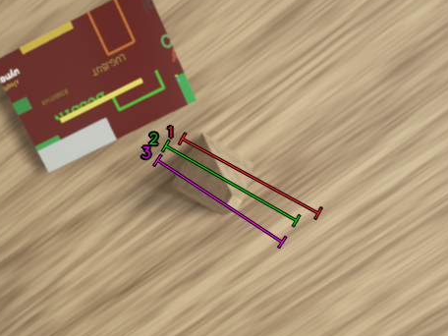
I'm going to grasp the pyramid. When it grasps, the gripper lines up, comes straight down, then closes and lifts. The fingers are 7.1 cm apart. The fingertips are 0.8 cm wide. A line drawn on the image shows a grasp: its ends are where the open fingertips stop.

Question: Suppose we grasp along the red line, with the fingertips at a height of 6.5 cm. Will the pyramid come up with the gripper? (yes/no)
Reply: no
